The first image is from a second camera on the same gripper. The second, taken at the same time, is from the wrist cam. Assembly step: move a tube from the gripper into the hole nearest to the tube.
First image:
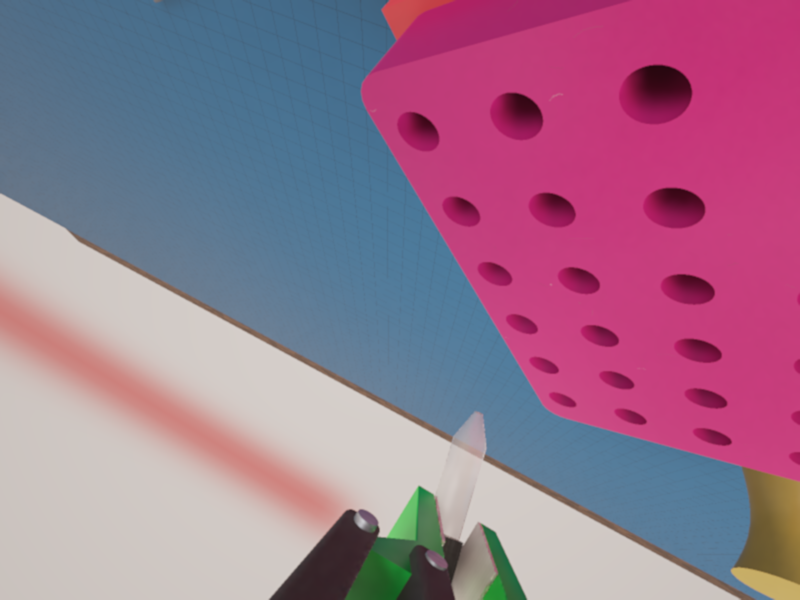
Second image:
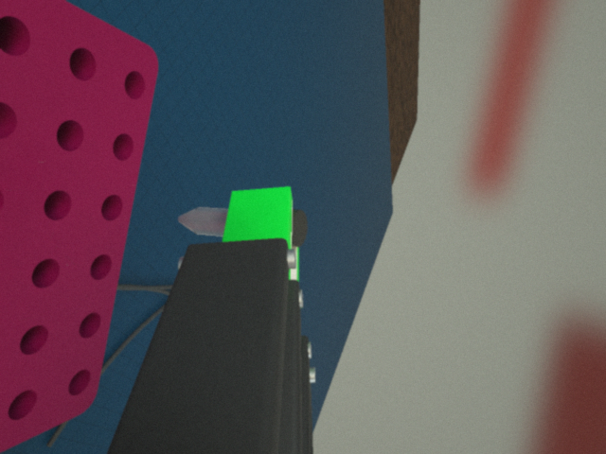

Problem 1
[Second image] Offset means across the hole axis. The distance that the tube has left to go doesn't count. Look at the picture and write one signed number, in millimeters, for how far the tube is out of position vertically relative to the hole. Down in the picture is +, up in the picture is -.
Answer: -3 mm
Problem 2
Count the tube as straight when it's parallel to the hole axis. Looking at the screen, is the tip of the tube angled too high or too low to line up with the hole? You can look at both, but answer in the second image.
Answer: Too low
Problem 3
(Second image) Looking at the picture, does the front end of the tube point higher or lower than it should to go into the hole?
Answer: lower
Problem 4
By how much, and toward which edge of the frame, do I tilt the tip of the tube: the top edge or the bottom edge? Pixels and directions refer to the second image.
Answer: 9° toward the top edge
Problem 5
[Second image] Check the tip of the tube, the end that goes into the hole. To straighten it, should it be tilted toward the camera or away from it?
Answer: Toward the camera
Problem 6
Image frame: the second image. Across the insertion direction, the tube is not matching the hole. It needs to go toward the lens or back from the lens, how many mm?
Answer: Toward the lens, 2 mm.
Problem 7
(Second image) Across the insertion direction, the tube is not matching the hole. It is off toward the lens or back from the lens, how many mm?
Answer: Back from the lens, 2 mm.
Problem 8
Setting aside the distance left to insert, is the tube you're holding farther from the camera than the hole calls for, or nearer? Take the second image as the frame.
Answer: Farther
